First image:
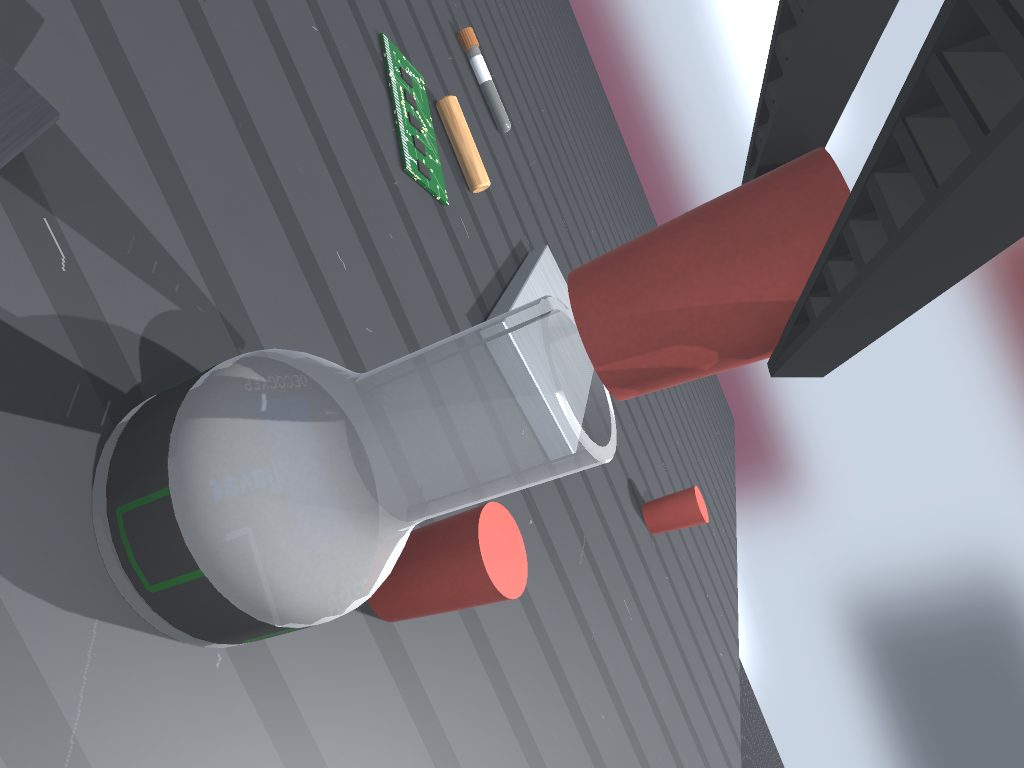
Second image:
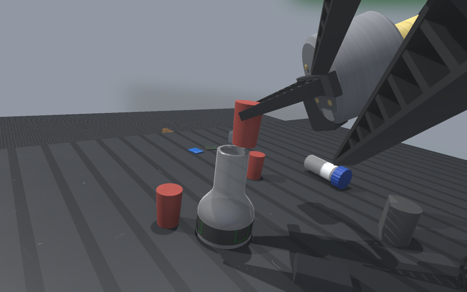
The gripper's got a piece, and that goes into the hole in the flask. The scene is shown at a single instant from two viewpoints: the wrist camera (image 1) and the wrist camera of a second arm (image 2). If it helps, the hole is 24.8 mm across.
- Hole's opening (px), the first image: (581, 377)
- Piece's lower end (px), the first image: (598, 334)
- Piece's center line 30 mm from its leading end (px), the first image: (794, 258)
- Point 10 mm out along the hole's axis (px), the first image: (636, 356)
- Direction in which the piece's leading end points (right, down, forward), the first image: [-0.87, 0.33, 0.36]
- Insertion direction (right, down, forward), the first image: [-0.87, 0.33, 0.36]
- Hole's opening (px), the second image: (233, 150)
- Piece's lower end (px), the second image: (244, 144)
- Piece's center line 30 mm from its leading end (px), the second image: (248, 111)
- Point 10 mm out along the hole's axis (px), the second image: (234, 139)
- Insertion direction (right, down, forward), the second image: [-0.12, 0.94, 0.31]
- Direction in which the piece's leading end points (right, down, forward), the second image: [-0.12, 0.94, 0.31]
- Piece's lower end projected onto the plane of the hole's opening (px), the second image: (243, 151)
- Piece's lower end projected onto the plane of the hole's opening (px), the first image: (558, 350)

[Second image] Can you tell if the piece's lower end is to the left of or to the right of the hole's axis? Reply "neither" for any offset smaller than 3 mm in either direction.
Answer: Right

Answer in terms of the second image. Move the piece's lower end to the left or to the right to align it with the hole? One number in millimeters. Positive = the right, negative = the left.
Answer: -8.8

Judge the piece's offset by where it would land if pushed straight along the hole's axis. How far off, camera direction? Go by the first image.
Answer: 6.9 mm too close to the camera.
